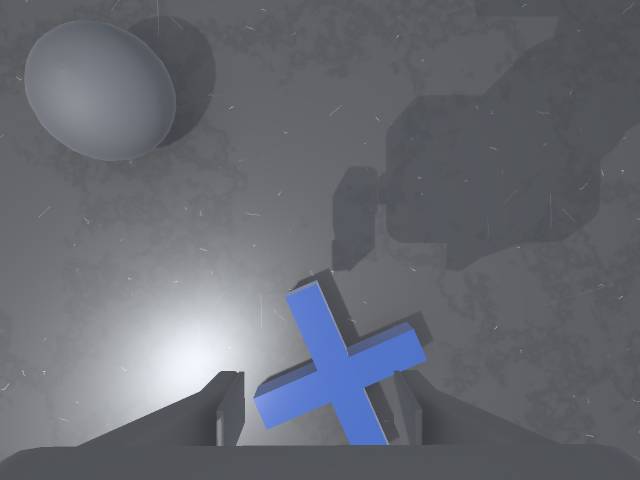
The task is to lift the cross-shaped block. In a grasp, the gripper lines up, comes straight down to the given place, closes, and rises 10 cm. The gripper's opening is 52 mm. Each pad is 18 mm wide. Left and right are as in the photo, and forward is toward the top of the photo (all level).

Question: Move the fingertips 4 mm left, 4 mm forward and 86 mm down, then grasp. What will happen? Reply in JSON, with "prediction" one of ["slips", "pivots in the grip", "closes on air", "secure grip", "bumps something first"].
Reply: {"prediction": "secure grip"}

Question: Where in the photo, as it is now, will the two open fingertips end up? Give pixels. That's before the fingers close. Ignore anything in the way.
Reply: [268, 322] and [356, 322]

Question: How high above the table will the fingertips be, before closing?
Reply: 12 mm

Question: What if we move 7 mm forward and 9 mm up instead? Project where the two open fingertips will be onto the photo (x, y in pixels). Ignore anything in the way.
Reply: [239, 387] and [399, 386]

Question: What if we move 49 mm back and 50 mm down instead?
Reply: [266, 448] and [372, 448]

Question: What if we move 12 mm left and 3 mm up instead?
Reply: [207, 399] and [359, 398]

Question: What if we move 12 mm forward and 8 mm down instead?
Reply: [249, 355] and [389, 355]
